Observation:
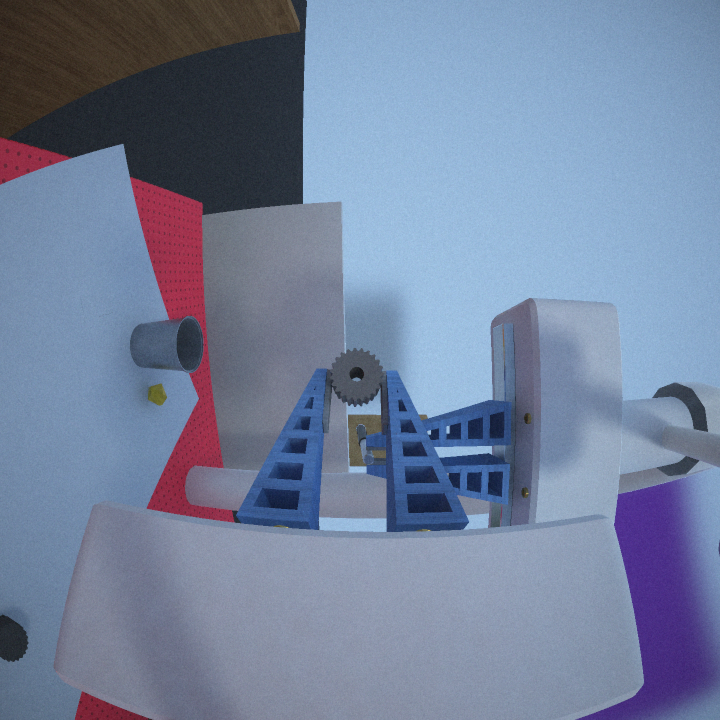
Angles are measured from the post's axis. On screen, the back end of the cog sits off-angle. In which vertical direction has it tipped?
Up
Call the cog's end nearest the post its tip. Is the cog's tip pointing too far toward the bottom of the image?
Yes
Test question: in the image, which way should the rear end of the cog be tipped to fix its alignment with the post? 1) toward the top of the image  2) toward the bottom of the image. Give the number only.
2
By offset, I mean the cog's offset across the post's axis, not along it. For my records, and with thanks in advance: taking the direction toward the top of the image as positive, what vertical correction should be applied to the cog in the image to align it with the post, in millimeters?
-33.5 mm
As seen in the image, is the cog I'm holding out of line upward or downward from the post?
upward
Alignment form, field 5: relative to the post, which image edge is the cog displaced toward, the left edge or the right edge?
Left edge
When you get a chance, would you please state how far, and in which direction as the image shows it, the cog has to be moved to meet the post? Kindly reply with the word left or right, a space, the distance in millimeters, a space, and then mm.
right 5.5 mm
